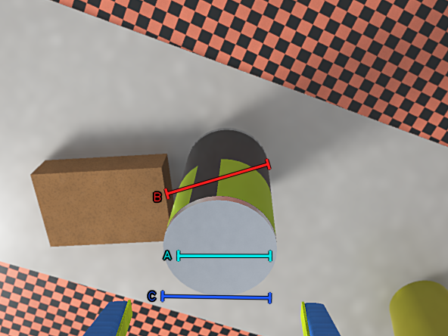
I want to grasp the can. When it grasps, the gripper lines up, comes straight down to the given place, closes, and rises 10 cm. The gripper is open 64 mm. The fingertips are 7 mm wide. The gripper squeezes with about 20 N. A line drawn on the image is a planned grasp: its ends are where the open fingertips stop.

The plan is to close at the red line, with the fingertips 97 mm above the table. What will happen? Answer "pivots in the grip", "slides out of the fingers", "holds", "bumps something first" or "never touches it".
slides out of the fingers
